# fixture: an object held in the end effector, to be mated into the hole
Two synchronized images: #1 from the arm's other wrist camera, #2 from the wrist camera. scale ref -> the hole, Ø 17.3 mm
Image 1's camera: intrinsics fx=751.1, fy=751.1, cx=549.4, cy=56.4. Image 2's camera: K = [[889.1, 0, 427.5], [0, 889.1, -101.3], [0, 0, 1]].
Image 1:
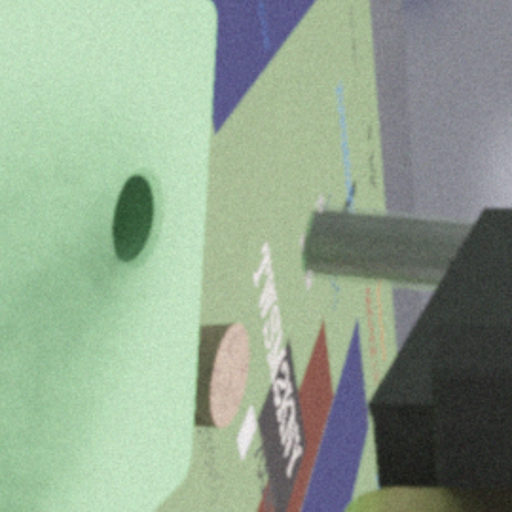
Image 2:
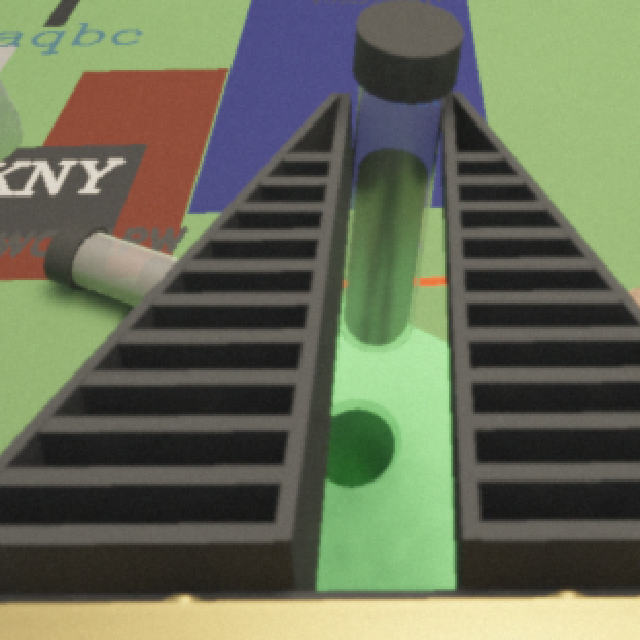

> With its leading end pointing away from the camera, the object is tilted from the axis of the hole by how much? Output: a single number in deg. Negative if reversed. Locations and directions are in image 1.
-4
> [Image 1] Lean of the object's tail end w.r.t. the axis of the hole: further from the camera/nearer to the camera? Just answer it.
further
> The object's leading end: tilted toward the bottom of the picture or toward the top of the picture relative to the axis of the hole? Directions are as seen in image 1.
up
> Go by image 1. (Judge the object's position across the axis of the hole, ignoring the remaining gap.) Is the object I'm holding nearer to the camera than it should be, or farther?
It's farther than it should be.
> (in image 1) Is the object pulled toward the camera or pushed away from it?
pushed
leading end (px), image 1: (310, 240)
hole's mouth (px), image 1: (139, 217)
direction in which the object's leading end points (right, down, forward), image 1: [-0.99, -0.12, -0.07]
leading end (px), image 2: (375, 323)
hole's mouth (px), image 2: (354, 441)
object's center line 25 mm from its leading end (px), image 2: (386, 224)
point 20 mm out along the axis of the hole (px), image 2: (351, 373)
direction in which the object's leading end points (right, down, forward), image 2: [-0.11, 0.92, 0.38]
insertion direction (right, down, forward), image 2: [0.00, 0.92, 0.39]
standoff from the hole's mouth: 33.5 mm
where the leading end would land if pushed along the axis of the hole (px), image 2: (378, 441)
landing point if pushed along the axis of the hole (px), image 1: (144, 238)
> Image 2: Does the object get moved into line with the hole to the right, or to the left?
left
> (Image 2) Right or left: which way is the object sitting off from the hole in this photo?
right
